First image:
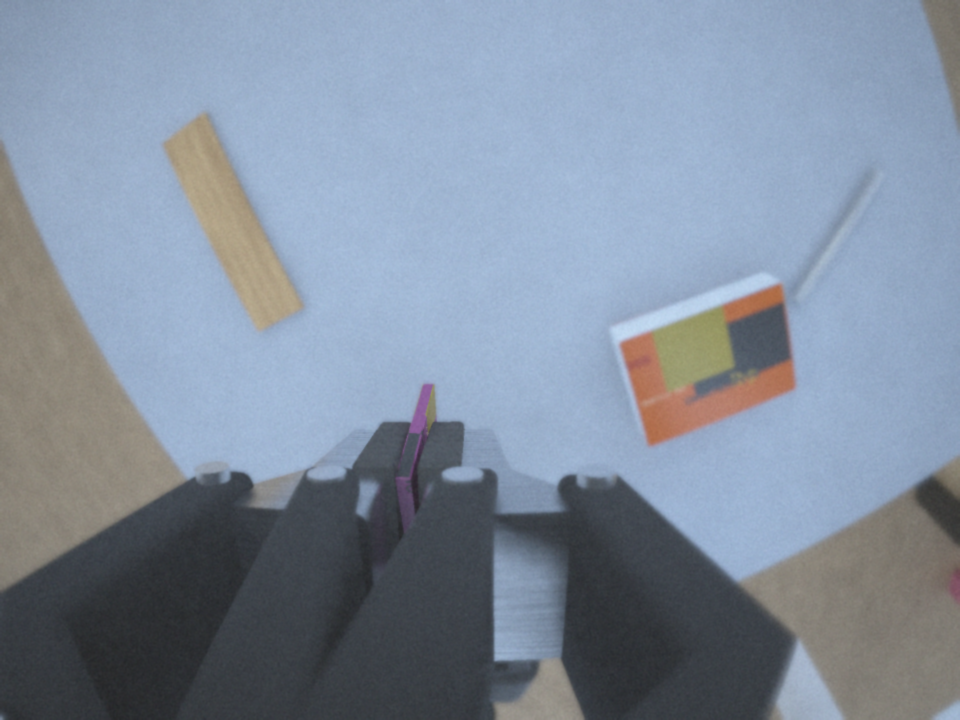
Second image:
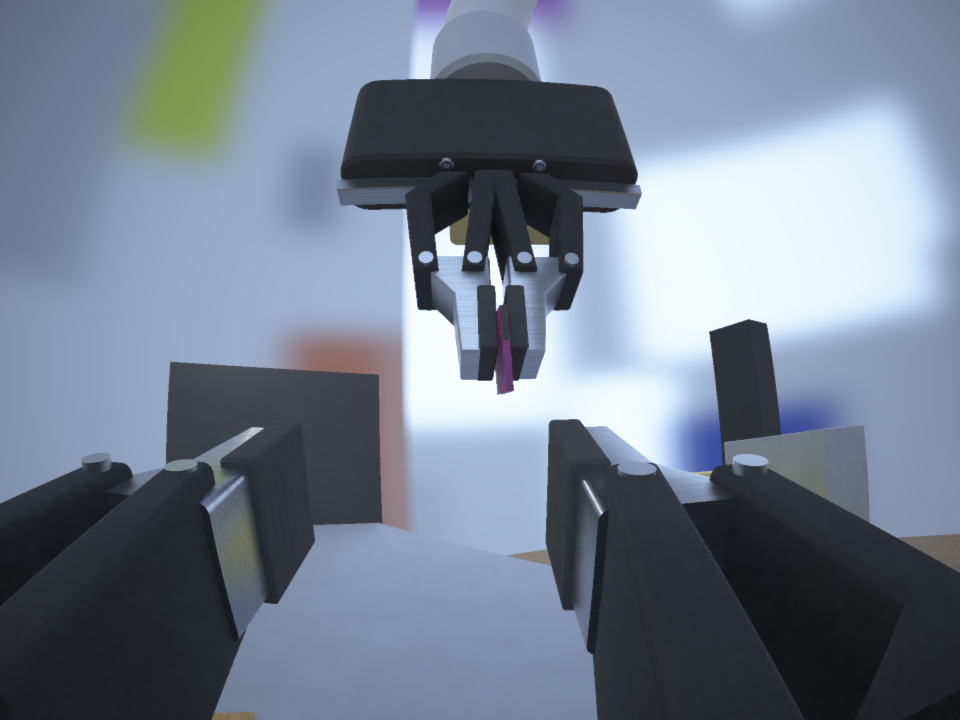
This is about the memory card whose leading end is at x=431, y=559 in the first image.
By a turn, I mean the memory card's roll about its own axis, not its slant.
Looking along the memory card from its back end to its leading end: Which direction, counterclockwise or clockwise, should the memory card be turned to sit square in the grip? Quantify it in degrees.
counterclockwise, 4°

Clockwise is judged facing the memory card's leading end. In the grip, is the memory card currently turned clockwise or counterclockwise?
counterclockwise

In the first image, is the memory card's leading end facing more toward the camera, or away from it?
away
